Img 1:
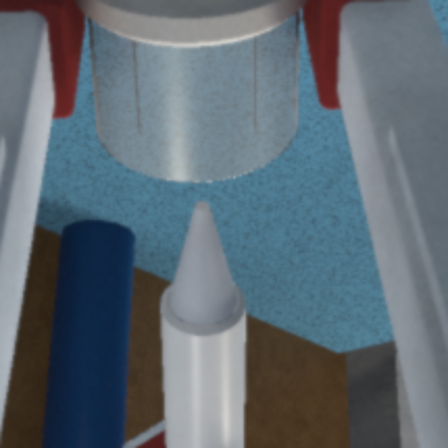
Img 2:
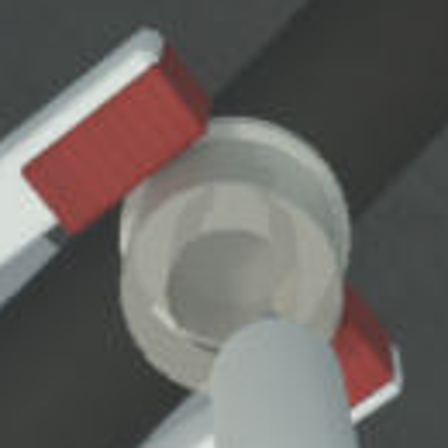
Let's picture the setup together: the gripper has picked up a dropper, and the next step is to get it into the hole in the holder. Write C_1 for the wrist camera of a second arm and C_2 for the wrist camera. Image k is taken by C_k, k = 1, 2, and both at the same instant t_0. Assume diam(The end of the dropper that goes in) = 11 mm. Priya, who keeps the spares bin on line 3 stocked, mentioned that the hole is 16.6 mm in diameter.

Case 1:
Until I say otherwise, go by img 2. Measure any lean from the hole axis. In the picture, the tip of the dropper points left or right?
left
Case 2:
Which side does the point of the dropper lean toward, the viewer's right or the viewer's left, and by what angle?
The viewer's left, 3°
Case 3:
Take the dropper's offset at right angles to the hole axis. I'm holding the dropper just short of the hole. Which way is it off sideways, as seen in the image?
Right.
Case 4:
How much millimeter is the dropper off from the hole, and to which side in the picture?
4.4 mm to the right
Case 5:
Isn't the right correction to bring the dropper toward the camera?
No
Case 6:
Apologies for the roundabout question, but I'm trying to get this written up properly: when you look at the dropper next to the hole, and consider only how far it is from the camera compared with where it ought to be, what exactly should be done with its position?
Move it farther from the camera
